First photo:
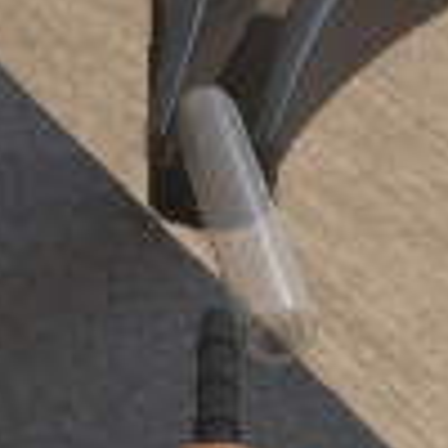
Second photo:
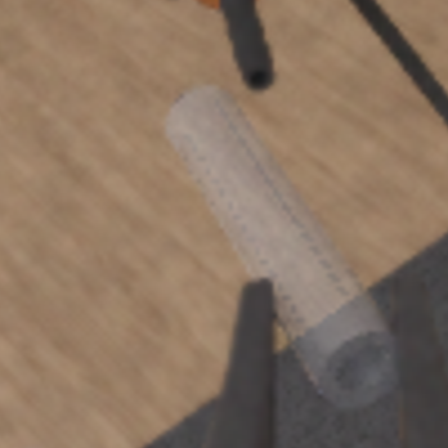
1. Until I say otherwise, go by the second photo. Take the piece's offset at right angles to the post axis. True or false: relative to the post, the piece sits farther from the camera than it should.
True
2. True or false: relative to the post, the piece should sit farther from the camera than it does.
False
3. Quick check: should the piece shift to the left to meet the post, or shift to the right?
It should shift to the right.
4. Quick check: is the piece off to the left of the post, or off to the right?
It's off to the left.
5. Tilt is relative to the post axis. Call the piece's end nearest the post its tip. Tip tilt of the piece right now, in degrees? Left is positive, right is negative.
+11.6°
